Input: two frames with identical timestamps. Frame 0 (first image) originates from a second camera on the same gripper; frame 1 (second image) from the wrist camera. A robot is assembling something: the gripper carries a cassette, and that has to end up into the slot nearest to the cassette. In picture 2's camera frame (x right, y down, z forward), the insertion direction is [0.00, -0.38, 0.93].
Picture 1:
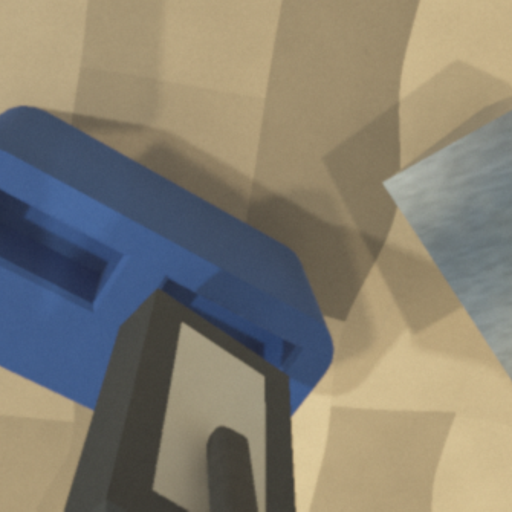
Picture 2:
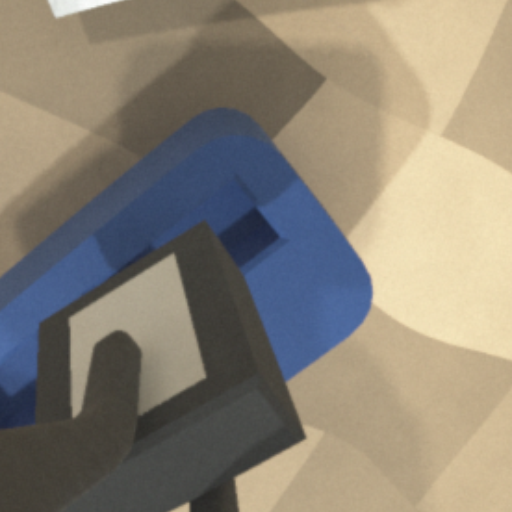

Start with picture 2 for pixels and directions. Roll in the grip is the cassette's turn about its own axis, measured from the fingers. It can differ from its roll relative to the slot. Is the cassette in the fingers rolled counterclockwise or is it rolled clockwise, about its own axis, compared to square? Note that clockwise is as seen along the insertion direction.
Clockwise

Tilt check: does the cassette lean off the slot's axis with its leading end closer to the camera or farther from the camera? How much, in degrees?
Closer, 10°

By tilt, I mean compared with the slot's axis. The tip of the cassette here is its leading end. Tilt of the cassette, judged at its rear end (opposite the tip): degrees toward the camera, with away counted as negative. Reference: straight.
-10°

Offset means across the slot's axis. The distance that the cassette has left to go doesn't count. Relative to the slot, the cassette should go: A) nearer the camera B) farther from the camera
A

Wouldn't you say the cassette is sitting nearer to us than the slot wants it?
No

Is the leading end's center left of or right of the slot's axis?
Left

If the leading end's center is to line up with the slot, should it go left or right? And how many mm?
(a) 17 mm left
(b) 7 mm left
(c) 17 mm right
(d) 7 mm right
d

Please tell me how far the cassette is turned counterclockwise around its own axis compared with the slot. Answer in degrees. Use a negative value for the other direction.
-7

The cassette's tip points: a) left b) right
a

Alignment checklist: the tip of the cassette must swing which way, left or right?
right

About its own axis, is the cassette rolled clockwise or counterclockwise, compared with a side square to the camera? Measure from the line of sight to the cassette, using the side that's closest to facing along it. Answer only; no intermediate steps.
Counterclockwise
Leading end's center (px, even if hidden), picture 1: (205, 347)
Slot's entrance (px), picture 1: (217, 339)
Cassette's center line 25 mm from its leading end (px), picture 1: (190, 474)
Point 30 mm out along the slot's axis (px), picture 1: (229, 454)
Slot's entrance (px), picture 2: (184, 267)
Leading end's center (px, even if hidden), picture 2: (140, 296)
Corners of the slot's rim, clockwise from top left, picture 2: (89, 295), (234, 180), (281, 239), (138, 348)
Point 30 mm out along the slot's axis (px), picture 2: (189, 342)
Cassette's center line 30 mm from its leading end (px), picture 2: (161, 422)
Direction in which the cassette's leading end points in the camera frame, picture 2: [-0.11, -0.52, 0.84]
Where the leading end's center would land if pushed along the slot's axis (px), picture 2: (142, 271)
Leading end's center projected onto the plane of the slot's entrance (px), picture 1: (203, 312)
